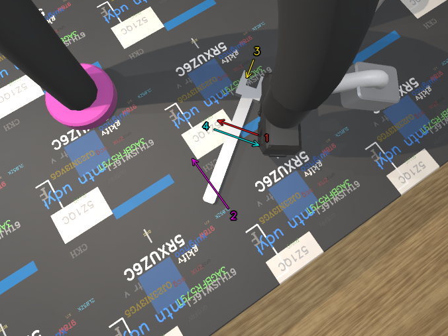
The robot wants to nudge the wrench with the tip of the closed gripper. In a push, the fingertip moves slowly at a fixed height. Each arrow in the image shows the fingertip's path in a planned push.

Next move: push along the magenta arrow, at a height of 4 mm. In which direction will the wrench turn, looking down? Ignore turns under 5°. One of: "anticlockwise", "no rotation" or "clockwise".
clockwise
